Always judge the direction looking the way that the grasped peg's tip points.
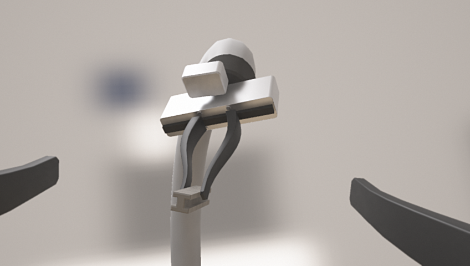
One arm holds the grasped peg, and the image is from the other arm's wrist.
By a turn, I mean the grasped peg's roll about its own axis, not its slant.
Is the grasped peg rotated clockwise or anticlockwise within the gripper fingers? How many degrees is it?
17° anticlockwise
